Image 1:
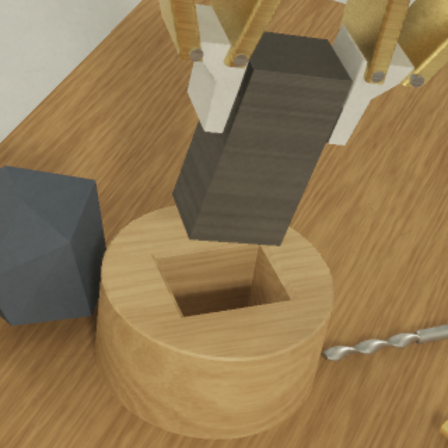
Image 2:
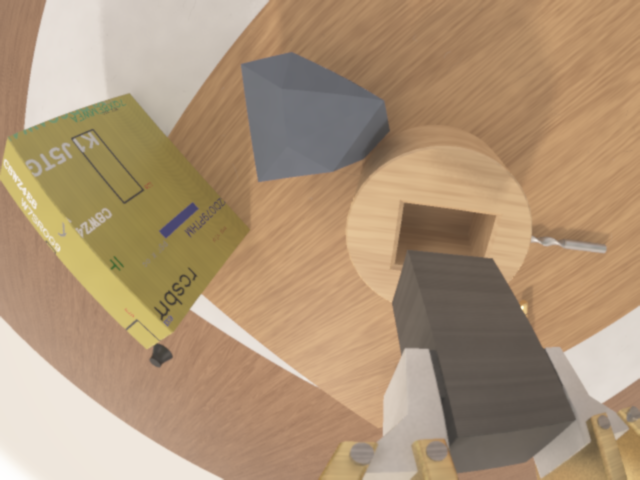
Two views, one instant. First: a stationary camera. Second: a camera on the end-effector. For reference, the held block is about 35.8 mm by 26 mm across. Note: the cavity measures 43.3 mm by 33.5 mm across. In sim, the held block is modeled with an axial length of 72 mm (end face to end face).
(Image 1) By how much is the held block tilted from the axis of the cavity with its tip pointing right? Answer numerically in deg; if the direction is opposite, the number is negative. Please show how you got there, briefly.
Tip at (225, 220)
50 mm back along its center line: (270, 108)
If it were straight, that would be at (244, 107)
The difference has a component of 26.1 px right
At about 2.94 px/mm, that's 26.1 / 2.94 = 8.9 mm
Its rear end leans asin(8.9 / 50) = 10° that way, so its tip points left
So: -10
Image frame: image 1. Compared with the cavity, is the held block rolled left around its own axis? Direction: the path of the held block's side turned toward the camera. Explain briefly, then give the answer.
Across its tip, its midline runs from (180, 216) to (269, 223)
Matched to the cavity, that would run from (181, 219) to (268, 221)
So it's rolled about 5° left
So: yes
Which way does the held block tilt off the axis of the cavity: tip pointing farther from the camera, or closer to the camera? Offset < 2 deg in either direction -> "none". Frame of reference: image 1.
closer
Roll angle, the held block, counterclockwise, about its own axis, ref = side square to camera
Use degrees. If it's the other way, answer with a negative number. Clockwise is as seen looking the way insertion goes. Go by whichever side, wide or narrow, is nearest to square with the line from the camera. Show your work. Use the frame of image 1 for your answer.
Across its tip, its midline runs from (180, 216) to (269, 223)
Square to the camera, that would run from (180, 202) to (271, 238)
So it's rolled about 29° counterclockwise
So: 29
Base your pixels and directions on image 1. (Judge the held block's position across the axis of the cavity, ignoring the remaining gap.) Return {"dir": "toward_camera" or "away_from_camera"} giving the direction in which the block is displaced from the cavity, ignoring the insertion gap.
{"dir": "toward_camera"}
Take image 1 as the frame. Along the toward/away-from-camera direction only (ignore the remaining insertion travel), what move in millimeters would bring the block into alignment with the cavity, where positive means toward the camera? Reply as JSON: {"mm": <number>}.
{"mm": -2.0}
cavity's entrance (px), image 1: (223, 275)
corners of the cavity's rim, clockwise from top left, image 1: (156, 254), (260, 239), (292, 296), (184, 313)
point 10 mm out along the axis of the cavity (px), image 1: (226, 255)
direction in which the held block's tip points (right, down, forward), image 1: [-0.24, 0.74, 0.63]
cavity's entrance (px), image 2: (444, 243)
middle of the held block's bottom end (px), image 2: (442, 281)
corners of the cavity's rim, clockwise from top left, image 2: (403, 204), (497, 217), (479, 277), (394, 266)
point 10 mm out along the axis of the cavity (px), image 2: (446, 254)
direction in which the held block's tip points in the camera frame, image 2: [0.03, -0.54, 0.84]
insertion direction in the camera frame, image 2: [0.22, -0.51, 0.83]
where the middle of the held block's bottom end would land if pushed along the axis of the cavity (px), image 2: (437, 243)
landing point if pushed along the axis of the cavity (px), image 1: (216, 277)
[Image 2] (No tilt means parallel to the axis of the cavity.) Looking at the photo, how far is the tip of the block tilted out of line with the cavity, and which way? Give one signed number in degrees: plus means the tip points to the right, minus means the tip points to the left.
-10°
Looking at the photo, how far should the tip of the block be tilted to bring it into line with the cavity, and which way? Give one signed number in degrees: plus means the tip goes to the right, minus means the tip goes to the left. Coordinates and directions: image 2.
10°
